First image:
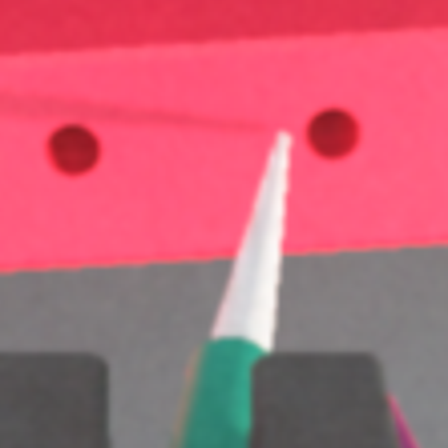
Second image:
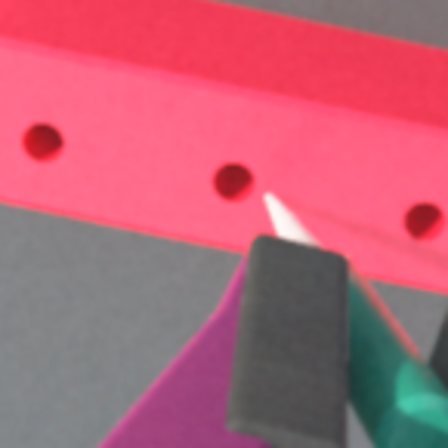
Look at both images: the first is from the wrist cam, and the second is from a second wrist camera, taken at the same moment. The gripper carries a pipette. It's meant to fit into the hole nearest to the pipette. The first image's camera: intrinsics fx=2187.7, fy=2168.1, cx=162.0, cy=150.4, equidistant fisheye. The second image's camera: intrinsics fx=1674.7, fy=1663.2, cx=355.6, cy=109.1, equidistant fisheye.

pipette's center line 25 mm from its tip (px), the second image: [299, 245]
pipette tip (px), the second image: [270, 197]
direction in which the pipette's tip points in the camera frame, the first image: [0.15, -0.50, 0.86]
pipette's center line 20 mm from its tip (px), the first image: [261, 241]
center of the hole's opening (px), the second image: [233, 182]
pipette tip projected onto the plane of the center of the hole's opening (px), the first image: [282, 132]
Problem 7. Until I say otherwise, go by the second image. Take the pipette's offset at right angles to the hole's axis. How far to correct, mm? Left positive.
5.2 mm
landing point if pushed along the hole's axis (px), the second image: [270, 193]
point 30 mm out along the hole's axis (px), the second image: [217, 270]
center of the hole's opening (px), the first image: [332, 134]
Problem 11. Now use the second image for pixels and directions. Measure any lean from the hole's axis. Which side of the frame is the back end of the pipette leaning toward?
Right
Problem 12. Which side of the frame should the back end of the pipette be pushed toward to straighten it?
Left
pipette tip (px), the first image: [282, 137]
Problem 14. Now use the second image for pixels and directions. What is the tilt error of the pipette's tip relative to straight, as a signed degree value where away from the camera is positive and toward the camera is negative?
+9°
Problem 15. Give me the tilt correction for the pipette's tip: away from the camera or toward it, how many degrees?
Toward the camera, 9°
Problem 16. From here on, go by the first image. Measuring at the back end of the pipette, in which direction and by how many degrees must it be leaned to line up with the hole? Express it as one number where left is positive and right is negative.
-10°
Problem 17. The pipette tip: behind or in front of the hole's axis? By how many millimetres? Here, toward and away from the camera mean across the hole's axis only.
1.2 mm in front
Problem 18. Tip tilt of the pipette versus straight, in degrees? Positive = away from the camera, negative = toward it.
-8°
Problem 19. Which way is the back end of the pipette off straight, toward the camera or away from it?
Away from the camera, by 8°.
